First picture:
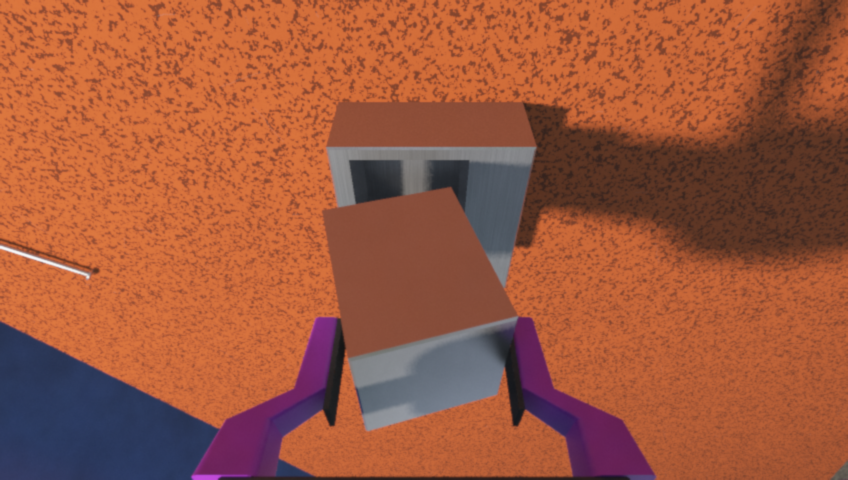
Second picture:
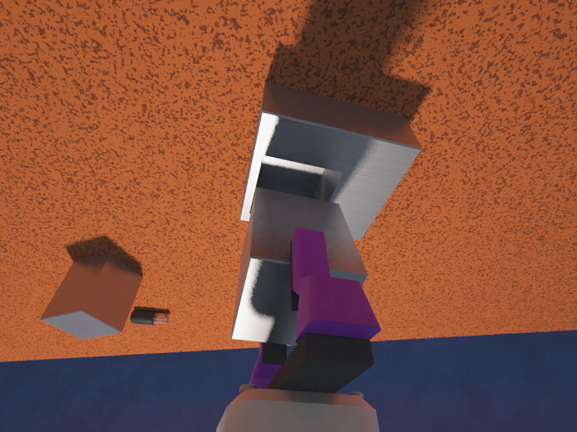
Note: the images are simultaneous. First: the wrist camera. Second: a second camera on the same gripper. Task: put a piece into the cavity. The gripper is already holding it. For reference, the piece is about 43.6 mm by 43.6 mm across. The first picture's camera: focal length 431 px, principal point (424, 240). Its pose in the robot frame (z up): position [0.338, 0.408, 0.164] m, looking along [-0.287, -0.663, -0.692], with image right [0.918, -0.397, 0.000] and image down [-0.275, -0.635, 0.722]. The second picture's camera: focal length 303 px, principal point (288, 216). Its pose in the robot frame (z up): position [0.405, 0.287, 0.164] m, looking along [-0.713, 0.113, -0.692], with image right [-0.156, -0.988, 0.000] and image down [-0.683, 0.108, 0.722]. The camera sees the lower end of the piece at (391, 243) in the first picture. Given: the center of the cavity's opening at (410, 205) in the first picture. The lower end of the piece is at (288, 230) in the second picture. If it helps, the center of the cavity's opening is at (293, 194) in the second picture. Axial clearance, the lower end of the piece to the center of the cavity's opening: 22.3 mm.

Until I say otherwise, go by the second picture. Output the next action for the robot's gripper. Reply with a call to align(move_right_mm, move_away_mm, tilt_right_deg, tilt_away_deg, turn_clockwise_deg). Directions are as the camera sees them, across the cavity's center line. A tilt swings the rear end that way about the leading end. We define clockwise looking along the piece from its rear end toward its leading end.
align(2.9, -5.9, -3, 15, 0)

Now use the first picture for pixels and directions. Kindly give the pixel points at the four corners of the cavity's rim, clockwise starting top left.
(348, 159), (469, 159), (461, 242), (361, 242)

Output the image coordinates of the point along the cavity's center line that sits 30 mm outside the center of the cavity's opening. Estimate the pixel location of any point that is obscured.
(408, 261)

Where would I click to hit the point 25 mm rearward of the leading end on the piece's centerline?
(408, 295)

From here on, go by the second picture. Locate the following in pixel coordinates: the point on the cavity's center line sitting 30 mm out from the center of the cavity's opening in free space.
(293, 233)

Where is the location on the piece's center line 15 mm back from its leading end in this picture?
(289, 246)

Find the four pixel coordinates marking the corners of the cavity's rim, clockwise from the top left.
(262, 155), (343, 172), (317, 225), (249, 213)

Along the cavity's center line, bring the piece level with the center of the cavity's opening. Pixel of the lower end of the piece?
(288, 201)

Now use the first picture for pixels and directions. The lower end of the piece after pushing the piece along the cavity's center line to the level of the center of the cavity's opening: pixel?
(394, 202)

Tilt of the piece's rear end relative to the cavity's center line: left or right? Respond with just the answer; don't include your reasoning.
Right

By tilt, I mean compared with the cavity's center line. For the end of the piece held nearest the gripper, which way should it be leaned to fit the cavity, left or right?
left
